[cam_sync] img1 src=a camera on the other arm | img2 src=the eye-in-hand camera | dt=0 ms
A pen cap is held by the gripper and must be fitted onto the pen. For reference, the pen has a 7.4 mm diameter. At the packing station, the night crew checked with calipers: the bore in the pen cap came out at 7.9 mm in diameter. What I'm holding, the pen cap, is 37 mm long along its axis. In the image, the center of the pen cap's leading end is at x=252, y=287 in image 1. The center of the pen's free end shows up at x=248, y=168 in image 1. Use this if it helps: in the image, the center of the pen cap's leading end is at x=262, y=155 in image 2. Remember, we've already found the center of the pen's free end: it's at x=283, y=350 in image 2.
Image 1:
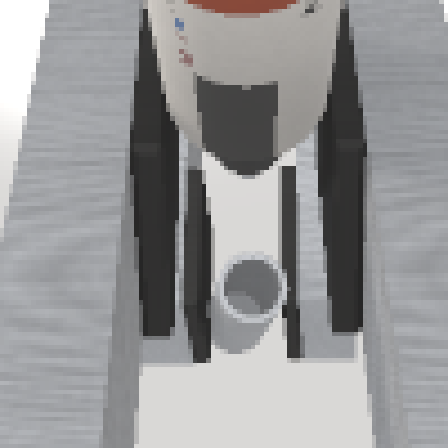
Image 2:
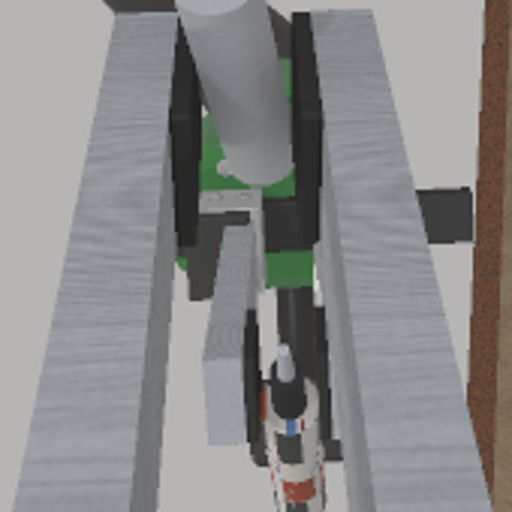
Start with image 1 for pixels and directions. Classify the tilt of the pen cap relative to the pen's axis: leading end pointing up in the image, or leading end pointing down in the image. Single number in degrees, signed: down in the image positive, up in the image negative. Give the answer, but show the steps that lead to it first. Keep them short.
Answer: Leading end at x=252, y=287
30 mm back along its center line: x=237, y=317
If it were straight, that would be at x=253, y=319
The difference has a component of 2.0 px up in the image
At about 6.42 px/mm, that's 2.0 / 6.42 = 0.3 mm
Its back end leans asin(0.3 / 30) = 1° that way, so its leading end points down in the image
Answer: 1
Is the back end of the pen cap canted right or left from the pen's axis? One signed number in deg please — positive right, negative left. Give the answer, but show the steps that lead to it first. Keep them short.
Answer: Leading end at x=252, y=287
30 mm back along its center line: x=237, y=317
If it were straight, that would be at x=253, y=319
The difference has a component of 15.5 px left
At about 6.42 px/mm, that's 15.5 / 6.42 = 2.4 mm
Its back end leans asin(2.4 / 30) = 5° that way, so its leading end points right
Answer: -5
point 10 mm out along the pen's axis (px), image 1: x=249, y=192
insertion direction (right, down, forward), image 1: [0.01, -0.29, -0.96]
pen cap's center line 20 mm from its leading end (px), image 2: x=239, y=70
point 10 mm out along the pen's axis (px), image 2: x=281, y=328
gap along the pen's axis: 68.6 mm
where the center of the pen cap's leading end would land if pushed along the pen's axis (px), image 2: x=284, y=350
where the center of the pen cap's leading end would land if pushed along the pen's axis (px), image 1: x=250, y=167
